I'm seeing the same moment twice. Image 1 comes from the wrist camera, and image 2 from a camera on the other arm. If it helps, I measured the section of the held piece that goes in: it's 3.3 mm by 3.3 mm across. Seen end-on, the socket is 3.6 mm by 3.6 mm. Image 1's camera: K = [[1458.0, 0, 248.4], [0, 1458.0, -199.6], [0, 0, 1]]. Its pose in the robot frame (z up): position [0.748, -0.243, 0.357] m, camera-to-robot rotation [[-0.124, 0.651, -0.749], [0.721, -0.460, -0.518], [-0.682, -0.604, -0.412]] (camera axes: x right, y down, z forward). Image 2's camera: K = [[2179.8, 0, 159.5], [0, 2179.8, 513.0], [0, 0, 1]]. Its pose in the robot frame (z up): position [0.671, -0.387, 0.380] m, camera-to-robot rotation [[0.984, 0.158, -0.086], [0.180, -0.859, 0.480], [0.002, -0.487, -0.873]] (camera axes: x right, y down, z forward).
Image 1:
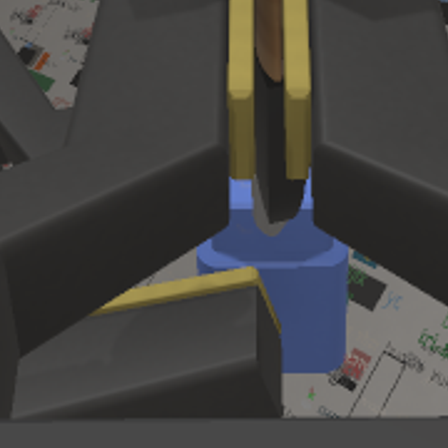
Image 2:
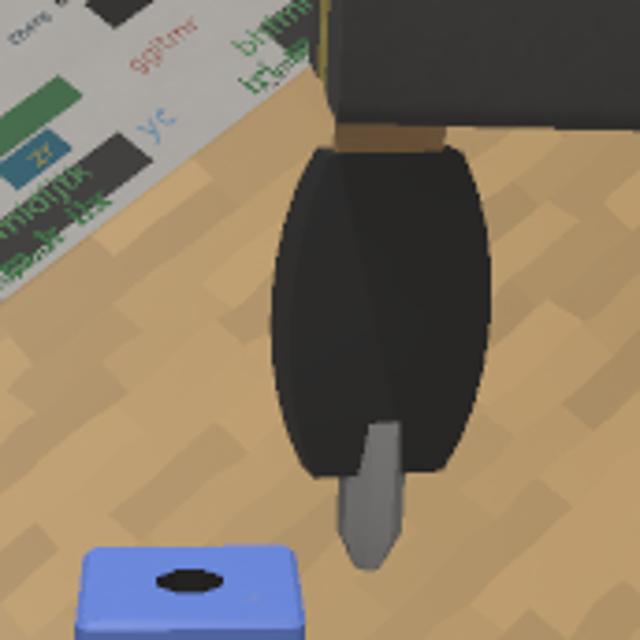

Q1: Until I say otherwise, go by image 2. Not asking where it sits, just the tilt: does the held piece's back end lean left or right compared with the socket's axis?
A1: Right
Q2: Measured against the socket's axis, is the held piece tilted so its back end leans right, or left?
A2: Right
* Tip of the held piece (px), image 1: x=271, y=230
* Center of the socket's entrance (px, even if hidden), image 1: x=271, y=159
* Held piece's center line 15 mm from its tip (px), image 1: x=269, y=118
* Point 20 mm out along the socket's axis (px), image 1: x=269, y=5
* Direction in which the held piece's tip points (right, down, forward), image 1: [0.02, 0.82, 0.57]
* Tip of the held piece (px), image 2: x=366, y=566
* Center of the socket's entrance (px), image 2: x=189, y=581
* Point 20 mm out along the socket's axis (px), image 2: x=185, y=217
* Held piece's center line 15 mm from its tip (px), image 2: x=381, y=295
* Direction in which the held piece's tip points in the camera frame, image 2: [-0.02, 0.95, 0.32]
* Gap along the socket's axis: 0.8 mm
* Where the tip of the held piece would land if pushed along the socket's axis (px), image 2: x=366, y=579
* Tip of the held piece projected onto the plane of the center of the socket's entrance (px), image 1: x=271, y=235
